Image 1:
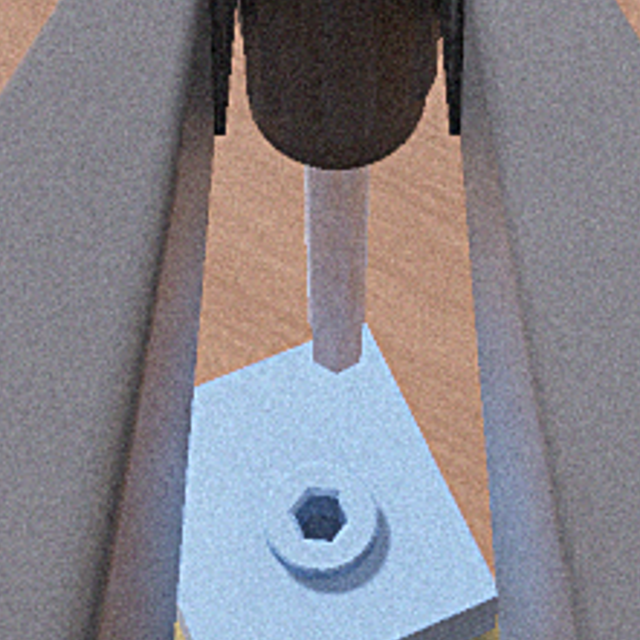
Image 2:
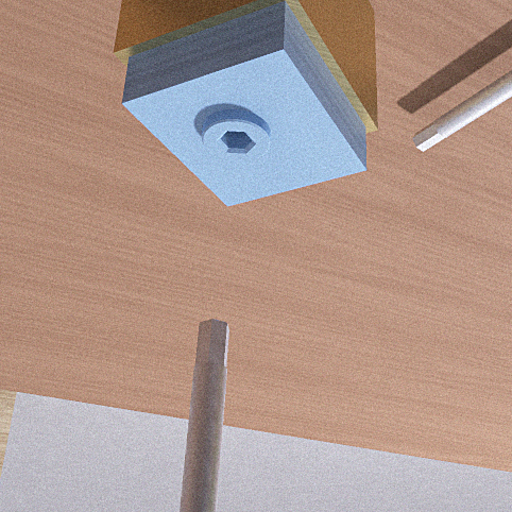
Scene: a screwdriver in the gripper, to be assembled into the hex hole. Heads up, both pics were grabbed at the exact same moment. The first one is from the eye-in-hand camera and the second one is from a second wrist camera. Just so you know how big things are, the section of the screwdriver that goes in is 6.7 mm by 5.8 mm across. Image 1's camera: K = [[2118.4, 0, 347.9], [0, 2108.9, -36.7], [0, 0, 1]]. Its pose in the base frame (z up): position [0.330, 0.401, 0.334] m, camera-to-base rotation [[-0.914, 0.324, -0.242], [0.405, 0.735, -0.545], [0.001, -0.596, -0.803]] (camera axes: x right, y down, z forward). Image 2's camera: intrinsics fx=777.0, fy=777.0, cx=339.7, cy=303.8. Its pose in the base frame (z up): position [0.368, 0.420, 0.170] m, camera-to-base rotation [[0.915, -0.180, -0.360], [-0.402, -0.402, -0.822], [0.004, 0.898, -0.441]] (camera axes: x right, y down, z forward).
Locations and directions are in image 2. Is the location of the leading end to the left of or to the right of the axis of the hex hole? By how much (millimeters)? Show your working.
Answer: Leading end at [214, 325], hex hole at [236, 142]
Gap along the axis ≈ 44.7 mm
Pushed straight in, it lands at [227, 150]
Its miss has a component of 7.9 px to the left
Scale that way ≈ 4.38 px/mm
Offset = 7.9 / 4.38 = 1.8 mm
Answer: 1.8 mm left
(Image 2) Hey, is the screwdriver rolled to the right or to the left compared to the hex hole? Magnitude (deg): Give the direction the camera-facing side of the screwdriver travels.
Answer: 24 deg right
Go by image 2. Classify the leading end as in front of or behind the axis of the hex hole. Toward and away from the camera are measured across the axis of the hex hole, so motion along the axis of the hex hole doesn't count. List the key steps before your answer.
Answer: Image 2: leading end at [214, 325], hex hole at [236, 142]
Image 1: leading end at [336, 349], hex hole at [321, 515]
Let g be the gap along the axis, d the offset away from image 2's camera, and s the offset to the right in image 2
s ≈ -1.8 mm
In image 2 it looks 37.4 mm out along the axis: 0.79 g + 0.61 d = 37.4
In image 1 it looks 19.2 mm out along the axis: 0.37 g + 0.91 d + 0.18 s = 19.2
Solving: g = 44.9 mm, d = 3.2 mm
Answer: behind
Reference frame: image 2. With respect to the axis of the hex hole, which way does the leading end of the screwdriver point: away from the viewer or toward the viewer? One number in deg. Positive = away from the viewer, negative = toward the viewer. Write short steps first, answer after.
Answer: If it were straight, the screwdriver would be seen about 66° from end-on
It's seen about 63° from end-on
Its tail end leans 66 - 63 = 3° toward the viewer, so its leading end points away from the viewer
Answer: 3
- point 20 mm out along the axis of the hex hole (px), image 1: [319, 455]
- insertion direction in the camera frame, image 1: [0.00, 0.60, 0.80]
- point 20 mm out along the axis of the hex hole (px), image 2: [230, 216]
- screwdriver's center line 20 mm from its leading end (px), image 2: [206, 415]
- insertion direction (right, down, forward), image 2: [0.00, -0.90, 0.44]
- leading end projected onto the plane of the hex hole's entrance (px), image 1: [338, 496]
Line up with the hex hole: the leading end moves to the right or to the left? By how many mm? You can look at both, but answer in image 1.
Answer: 2.4 mm left
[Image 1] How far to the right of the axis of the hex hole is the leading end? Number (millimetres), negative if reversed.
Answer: 2.4
